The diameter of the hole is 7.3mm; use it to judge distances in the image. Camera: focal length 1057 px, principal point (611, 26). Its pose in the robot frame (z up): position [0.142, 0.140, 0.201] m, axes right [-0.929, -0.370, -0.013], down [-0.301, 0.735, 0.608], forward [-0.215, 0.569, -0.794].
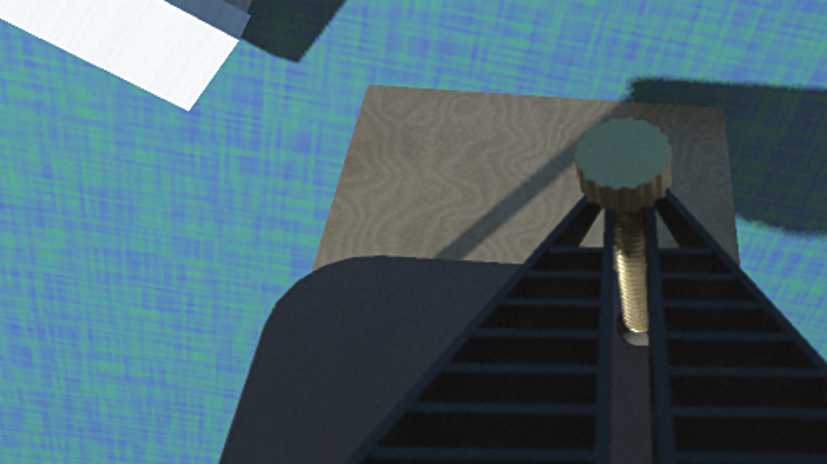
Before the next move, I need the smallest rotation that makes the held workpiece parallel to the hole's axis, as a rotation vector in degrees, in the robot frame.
[3, 1, -9]
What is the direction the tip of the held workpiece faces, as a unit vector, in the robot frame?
[-0.44, 0.90, -0.05]
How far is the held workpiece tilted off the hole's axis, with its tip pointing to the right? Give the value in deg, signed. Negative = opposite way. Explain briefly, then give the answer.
Tip at (640, 318)
30 mm back along its center line: (628, 205)
If it were straight, that would be at (658, 198)
The difference has a component of 28.4 px to the left
At about 6.46 px/mm, that's 28.4 / 6.46 = 4.4 mm
Its back end leans asin(4.4 / 30) = 8° that way, so its tip points to the right
So: 8
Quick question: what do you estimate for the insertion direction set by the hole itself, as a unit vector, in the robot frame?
[-0.30, 0.95, 0.00]
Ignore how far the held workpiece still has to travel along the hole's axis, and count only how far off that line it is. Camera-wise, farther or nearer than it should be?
Farther
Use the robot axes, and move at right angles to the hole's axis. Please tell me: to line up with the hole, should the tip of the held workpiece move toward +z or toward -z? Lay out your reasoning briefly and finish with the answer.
Move to the right ≈ 0.2 mm, along [-0.95, -0.30, 0.13]
Move away from the viewer ≈ -1.1 mm, along [-0.13, -0.04, -0.99]
z: 0.2 × 0.13 + -1.1 × -0.99 = 1.1 mm
So: +z
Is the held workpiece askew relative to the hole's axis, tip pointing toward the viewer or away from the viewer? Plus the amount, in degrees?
Away, 4°
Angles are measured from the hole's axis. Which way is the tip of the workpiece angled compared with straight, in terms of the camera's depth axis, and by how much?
Away from the camera, 4°
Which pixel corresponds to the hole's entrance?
(640, 325)
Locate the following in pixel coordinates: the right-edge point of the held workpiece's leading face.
(657, 319)
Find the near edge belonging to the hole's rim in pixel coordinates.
(637, 343)
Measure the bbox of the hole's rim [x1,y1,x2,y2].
[619, 308, 661, 343]
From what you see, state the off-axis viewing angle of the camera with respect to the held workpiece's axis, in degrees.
34°
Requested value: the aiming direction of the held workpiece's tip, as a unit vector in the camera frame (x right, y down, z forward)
[0.08, 0.76, 0.64]
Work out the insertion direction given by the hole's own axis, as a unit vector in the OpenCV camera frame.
[-0.08, 0.79, 0.61]
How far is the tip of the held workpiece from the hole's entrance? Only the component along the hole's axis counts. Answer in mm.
0.6 mm
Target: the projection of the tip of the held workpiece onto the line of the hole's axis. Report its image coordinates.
(640, 323)
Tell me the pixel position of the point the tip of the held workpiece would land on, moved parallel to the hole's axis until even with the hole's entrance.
(640, 320)
